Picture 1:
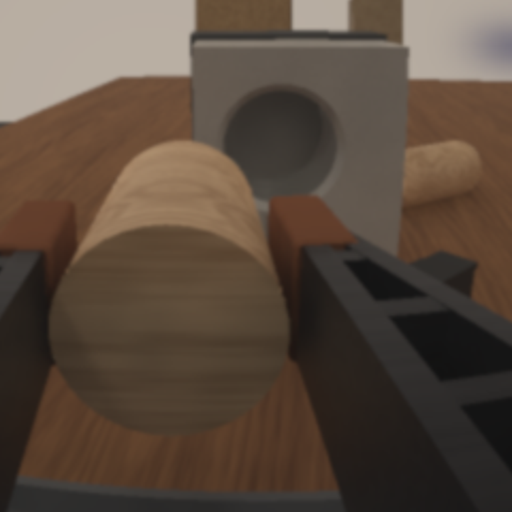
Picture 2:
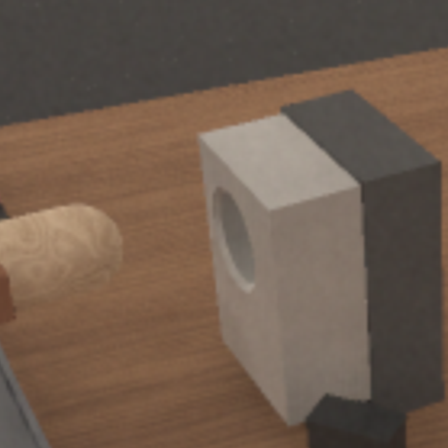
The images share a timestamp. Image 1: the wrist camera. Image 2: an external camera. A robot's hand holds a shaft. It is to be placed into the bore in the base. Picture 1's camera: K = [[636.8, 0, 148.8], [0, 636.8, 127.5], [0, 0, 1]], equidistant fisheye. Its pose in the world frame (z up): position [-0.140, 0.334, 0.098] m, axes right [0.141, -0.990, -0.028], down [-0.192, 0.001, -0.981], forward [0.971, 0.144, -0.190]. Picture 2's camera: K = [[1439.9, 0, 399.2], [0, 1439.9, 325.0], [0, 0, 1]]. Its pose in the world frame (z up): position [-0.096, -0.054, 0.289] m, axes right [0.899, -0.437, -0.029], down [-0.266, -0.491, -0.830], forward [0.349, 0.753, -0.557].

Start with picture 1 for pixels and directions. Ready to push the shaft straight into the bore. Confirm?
Not yet. Tilt the shaft's back end 2 deg down in the image, pivoting on its tip. Shift the shaft 23.6 mm right and 3.6 mm up in the image. Then guide it straight in.
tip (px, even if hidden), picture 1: (183, 194)
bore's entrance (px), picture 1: (281, 149)
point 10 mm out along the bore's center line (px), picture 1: (284, 158)
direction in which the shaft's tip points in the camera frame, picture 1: [0.08, -0.15, 0.99]
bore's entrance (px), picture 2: (233, 239)
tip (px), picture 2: (119, 238)
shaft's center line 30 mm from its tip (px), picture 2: (28, 261)
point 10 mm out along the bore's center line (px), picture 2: (203, 247)
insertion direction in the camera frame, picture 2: [0.89, -0.28, 0.37]
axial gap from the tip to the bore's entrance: 29.8 mm
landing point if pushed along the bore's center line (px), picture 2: (206, 215)
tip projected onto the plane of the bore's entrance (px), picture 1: (190, 161)
